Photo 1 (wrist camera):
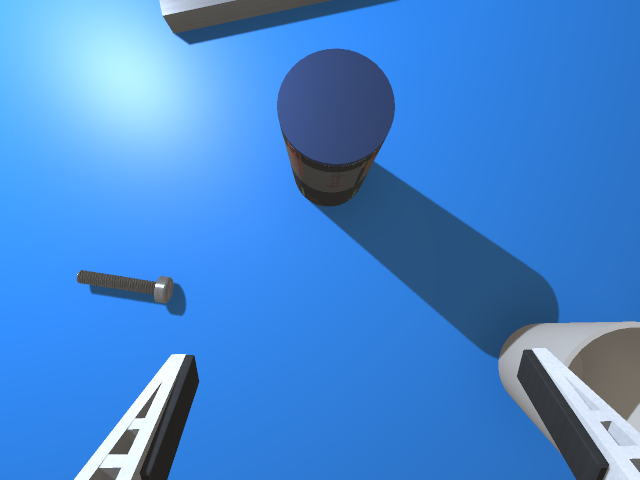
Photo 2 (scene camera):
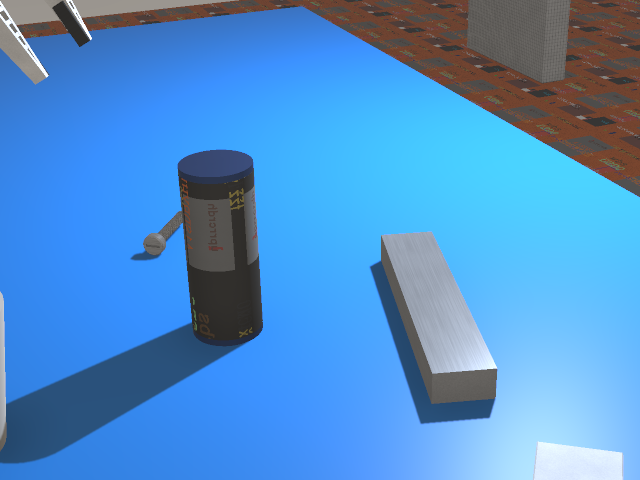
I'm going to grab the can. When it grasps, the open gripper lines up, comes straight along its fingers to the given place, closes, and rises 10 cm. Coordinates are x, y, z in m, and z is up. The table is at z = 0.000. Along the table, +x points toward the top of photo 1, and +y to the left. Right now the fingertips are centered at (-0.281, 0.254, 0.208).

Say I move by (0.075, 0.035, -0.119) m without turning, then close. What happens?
A finger hits the can on the way in.

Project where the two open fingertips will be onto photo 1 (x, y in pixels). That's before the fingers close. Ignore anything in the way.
(197, 178) and (350, 176)

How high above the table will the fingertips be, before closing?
0.089 m

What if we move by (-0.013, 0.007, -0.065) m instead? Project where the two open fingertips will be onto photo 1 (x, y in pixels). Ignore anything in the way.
(224, 363) and (429, 360)

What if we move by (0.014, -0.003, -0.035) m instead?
(235, 301) and (479, 297)

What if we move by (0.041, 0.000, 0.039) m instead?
(138, 182) and (616, 175)

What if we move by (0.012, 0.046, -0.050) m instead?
(113, 304) and (334, 300)

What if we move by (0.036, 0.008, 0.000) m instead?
(169, 230) and (484, 225)

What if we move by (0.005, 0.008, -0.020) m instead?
(191, 335) and (463, 331)
